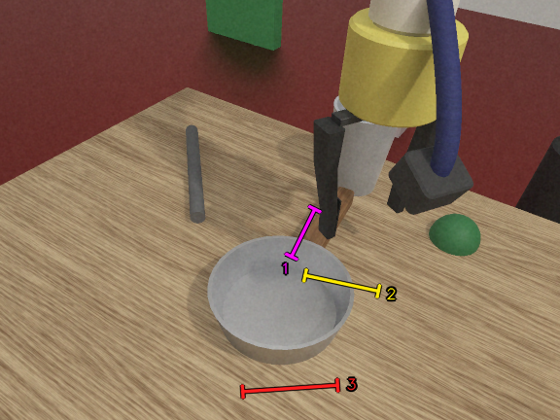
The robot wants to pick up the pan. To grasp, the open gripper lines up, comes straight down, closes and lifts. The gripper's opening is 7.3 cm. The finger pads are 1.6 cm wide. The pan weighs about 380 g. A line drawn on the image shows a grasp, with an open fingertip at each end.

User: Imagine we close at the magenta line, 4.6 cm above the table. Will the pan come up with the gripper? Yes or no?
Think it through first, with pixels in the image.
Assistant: Open fingertips: (291, 256) and (314, 209)
Way in: clear.
Between the pads: nothing. They close 0.9 cm short of it.
Answer: No
